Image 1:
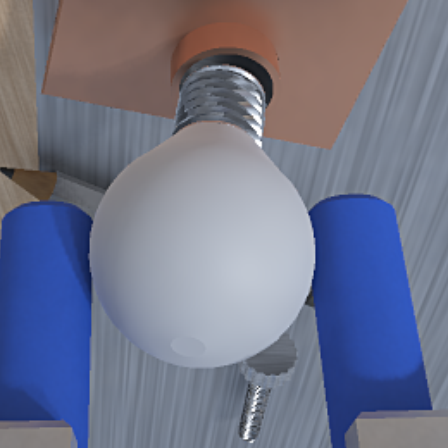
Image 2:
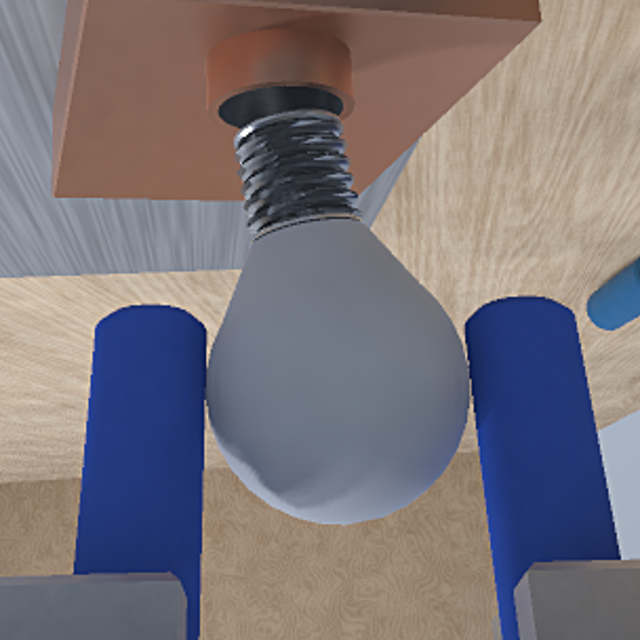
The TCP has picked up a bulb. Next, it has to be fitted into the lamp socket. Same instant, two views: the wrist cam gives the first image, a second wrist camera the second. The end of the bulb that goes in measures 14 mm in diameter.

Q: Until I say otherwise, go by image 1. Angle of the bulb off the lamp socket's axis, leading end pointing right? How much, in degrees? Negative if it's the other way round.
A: 8

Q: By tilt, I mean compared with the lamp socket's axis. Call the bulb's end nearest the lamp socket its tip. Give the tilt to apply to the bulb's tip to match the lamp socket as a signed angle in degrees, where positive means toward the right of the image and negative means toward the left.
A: -8°

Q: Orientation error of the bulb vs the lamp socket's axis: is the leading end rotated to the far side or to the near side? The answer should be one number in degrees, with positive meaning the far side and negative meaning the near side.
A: 0
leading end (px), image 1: [223, 95]
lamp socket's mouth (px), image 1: [226, 91]
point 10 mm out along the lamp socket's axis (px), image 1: [228, 133]
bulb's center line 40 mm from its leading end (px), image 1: [194, 303]
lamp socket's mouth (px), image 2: [280, 110]
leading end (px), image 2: [286, 129]
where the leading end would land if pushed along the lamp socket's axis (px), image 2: [285, 112]
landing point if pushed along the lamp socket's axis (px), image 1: [222, 86]

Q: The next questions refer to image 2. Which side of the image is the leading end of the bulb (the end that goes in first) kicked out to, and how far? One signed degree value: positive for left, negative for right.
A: 7°

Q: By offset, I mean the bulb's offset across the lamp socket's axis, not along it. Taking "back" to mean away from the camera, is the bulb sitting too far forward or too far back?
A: too far back

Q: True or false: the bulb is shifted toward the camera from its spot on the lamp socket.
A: False
